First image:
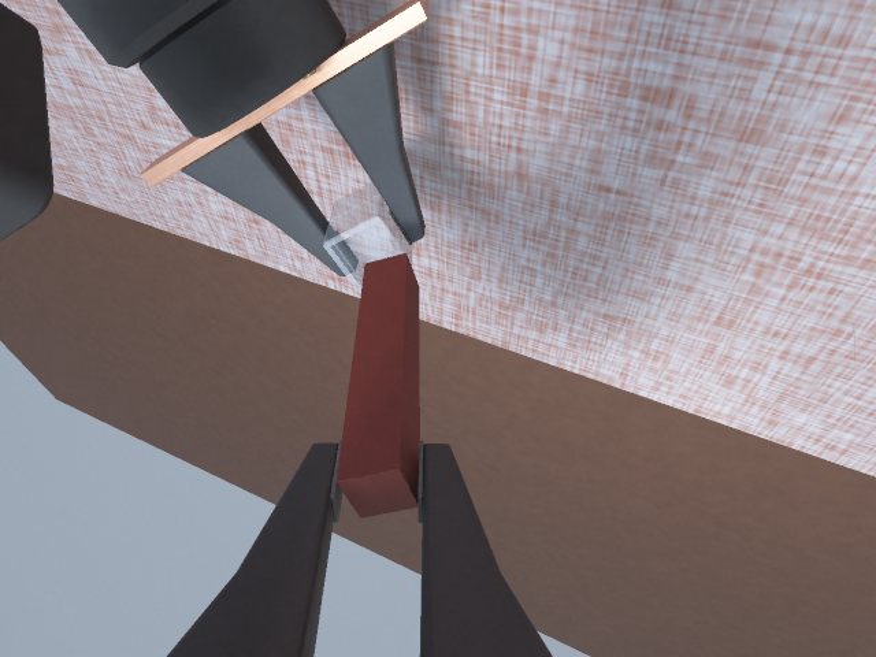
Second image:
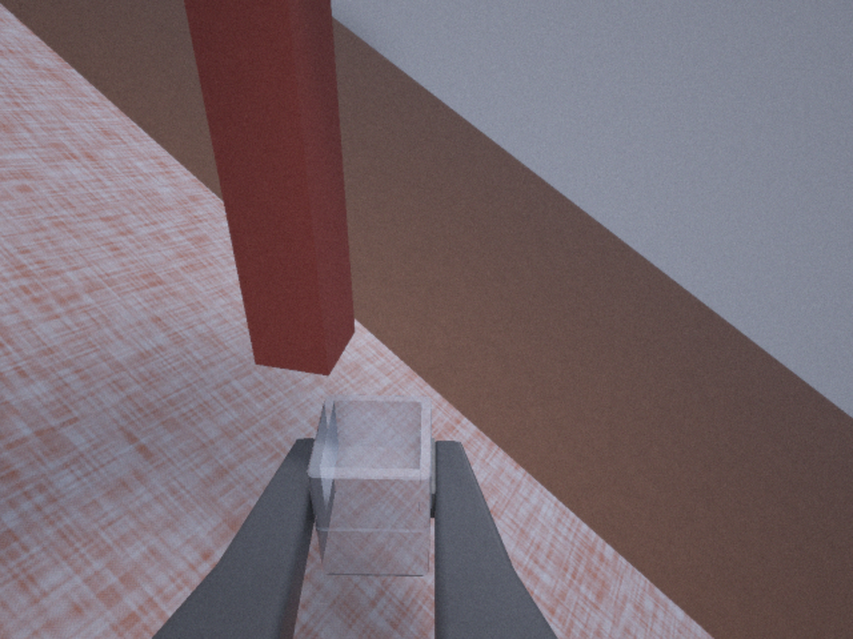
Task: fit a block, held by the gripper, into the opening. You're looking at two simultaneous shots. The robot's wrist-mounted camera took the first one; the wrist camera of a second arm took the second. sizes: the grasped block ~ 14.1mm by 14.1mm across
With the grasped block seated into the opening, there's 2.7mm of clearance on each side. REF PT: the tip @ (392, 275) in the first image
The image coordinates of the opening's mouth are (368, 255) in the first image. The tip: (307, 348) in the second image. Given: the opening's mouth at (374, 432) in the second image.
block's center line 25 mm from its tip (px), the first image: (389, 322)
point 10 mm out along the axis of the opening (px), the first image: (365, 270)
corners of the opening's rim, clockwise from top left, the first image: (330, 246), (376, 222), (404, 264), (360, 285)
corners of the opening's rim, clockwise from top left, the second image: (334, 400), (421, 401), (419, 469), (319, 467)
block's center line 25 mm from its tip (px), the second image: (291, 225)
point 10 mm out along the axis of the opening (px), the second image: (372, 396)
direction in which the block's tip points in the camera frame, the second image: [-0.01, 0.84, 0.55]
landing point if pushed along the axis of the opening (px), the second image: (318, 432)
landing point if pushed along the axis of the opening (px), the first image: (395, 241)
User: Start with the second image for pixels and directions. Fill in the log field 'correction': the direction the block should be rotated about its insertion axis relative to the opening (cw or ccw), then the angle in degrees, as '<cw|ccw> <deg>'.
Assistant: ccw 12
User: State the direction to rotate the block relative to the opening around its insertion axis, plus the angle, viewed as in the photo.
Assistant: counterclockwise, 12°
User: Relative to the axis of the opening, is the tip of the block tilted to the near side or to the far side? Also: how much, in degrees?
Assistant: 0°
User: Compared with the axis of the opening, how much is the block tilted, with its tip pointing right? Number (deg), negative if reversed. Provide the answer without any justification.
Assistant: 0
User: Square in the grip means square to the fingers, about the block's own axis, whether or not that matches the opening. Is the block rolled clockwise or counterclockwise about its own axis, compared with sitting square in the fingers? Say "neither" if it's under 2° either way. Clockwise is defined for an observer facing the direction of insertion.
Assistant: counterclockwise
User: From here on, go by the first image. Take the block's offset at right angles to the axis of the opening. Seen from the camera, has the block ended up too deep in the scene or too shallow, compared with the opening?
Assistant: Too shallow
